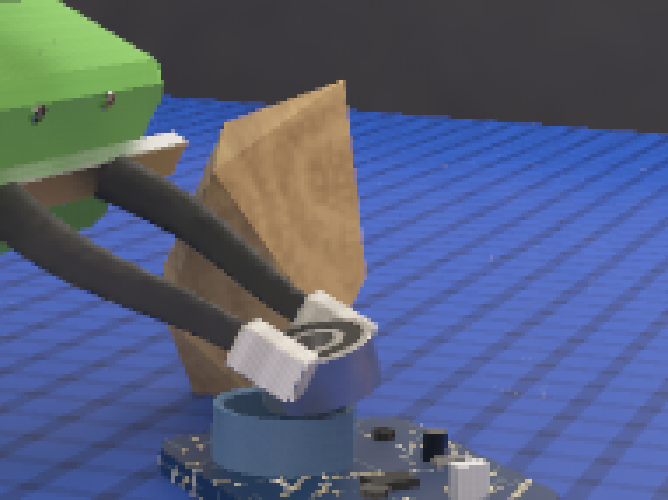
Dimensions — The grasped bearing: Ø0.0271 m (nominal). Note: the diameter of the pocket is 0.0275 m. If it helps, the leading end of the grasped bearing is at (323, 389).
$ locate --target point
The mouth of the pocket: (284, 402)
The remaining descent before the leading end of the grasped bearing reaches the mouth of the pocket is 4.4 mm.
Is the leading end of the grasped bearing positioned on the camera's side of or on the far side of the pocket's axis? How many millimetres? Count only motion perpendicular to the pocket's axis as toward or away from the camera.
Hard to tell from this view: somewhere between 8 mm to the camera's side and 6 mm to the far side. I'd look again from closer, or from another side.

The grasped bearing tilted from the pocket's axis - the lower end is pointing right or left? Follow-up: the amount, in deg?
14° right

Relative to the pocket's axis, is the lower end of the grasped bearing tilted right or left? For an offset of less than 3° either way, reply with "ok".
right

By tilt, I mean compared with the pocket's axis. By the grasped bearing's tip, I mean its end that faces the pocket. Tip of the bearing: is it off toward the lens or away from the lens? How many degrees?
Away from the lens, 8°

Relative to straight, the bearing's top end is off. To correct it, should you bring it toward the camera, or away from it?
away

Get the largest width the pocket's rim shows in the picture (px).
122

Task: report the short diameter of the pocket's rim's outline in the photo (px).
30

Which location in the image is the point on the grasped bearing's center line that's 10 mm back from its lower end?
(313, 348)

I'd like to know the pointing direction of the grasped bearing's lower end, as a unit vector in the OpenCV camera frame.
[0.19, 0.94, 0.28]

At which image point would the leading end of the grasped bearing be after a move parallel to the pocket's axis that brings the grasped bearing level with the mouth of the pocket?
(322, 408)
